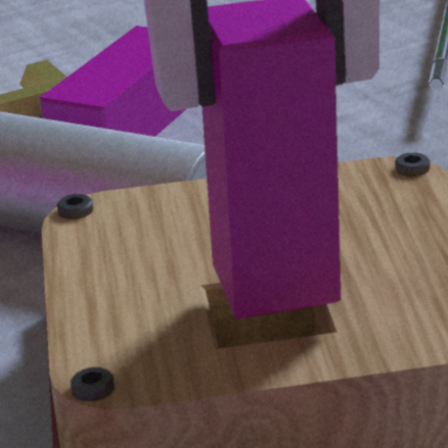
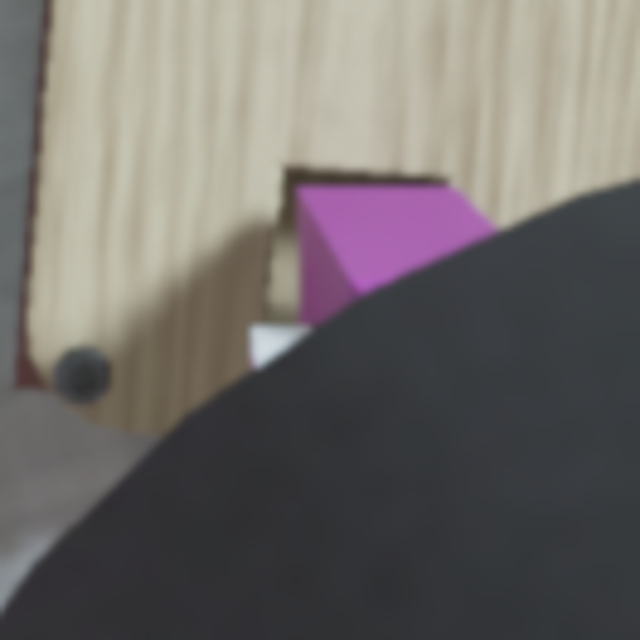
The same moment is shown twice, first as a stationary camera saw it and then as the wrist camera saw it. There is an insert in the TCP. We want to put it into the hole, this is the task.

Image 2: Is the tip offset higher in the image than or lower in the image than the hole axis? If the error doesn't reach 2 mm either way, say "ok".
ok
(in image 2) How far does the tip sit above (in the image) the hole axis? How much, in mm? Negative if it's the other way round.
0
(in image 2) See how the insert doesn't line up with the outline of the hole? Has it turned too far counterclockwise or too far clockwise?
counterclockwise
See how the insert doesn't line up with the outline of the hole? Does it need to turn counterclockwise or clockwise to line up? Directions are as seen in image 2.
clockwise
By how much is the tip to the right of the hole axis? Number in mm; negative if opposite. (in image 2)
1
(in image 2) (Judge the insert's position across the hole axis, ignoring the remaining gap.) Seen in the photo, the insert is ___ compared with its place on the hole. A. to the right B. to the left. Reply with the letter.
A
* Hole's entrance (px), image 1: (266, 308)
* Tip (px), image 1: (275, 286)
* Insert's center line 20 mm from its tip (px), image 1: (269, 158)
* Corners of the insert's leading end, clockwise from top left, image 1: (218, 270), (309, 255), (335, 302), (239, 319)
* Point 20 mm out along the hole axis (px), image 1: (258, 182)
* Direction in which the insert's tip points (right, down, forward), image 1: [0.04, 0.89, 0.45]
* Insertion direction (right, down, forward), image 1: [0.05, 0.89, 0.45]
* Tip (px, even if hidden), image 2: (375, 263)
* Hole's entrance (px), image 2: (355, 255)
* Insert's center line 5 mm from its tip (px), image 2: (382, 275)
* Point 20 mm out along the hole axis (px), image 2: (382, 302)
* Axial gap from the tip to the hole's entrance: 3 mm
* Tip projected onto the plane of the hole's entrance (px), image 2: (370, 256)
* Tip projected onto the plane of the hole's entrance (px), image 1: (276, 306)
